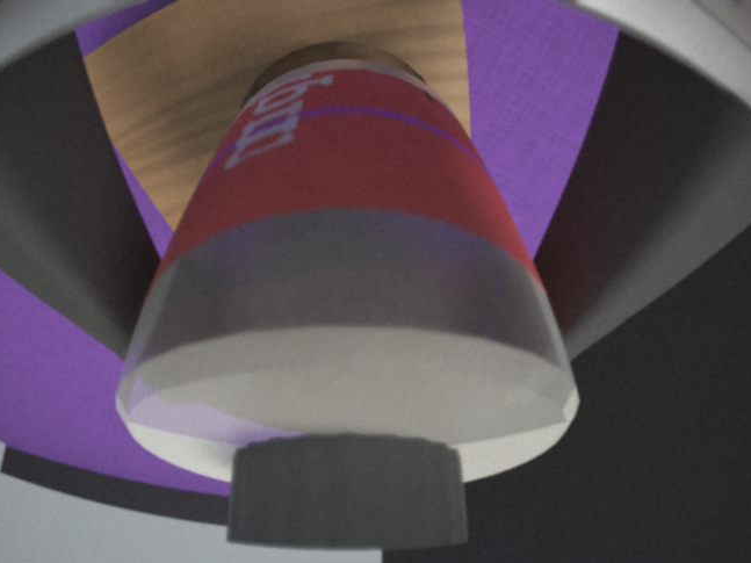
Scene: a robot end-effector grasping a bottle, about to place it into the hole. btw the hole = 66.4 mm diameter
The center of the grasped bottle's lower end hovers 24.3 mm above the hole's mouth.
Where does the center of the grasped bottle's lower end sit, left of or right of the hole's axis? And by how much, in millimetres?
2.4 mm right

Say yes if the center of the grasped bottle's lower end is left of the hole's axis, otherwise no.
no

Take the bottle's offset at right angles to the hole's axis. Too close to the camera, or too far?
Too close.

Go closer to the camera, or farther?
Farther.

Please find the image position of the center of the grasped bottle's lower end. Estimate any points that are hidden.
(347,174)

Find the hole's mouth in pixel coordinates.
(339,139)

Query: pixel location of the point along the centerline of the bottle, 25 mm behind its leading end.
(347,233)

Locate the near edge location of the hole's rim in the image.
(340,41)

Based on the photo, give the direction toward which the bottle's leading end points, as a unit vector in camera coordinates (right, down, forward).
[0.00, -0.86, 0.51]

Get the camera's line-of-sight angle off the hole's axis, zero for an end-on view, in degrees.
26

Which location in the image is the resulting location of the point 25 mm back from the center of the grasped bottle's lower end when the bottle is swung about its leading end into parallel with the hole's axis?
(347,233)

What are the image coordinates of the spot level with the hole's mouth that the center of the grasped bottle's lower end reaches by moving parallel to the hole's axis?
(347,136)

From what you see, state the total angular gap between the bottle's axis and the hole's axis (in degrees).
0
